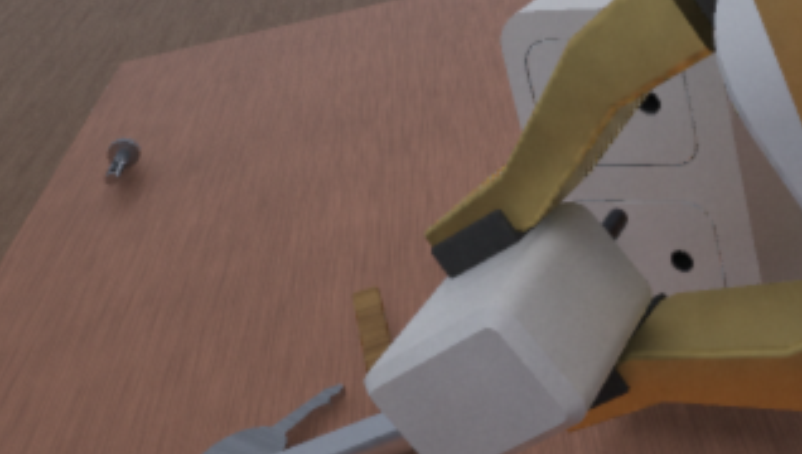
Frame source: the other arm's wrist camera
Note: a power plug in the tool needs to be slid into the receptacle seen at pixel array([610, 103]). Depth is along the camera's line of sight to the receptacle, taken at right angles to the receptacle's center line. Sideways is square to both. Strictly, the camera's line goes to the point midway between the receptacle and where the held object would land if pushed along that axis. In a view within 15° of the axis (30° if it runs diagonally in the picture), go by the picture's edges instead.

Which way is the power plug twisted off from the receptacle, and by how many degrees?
Counterclockwise, 27°
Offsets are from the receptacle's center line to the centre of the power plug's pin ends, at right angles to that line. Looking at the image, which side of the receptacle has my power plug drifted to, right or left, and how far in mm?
Right, 16 mm
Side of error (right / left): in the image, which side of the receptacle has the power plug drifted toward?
Right
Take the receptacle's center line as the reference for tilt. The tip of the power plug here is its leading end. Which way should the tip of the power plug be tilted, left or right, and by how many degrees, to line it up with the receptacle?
Right, 4 degrees
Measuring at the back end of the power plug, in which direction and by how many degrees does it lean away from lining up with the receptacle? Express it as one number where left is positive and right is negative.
-4°
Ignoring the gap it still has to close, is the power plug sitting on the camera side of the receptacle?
No
